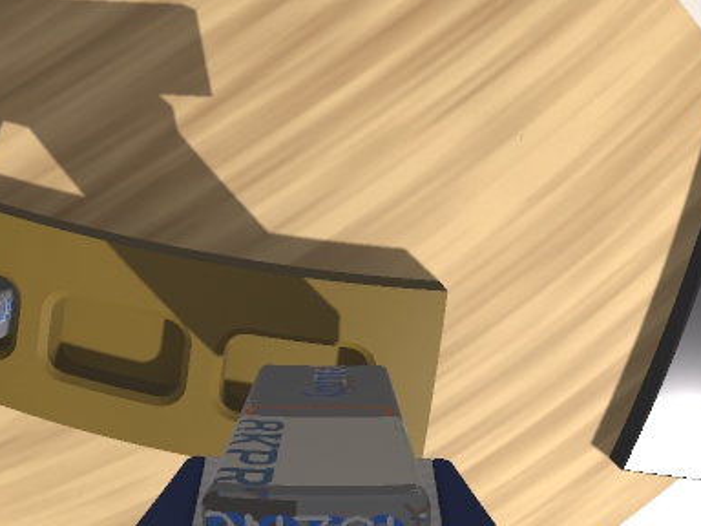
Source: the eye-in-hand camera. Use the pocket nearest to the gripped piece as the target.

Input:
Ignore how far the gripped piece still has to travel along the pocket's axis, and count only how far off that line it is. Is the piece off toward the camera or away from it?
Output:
toward
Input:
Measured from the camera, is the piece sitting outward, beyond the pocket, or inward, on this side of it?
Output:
Inward
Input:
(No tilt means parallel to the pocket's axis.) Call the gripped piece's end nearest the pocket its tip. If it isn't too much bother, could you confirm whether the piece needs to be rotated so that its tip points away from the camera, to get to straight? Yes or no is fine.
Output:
No
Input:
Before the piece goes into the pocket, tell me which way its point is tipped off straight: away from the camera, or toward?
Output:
Away
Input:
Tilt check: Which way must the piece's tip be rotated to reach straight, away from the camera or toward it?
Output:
The tip must be rotated 3° toward the camera.
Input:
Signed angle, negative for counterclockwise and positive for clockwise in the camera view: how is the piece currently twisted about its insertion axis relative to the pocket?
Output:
-7°
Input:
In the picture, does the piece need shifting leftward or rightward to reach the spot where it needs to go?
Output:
It needs shifting leftward.
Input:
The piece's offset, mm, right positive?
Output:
6.6 mm
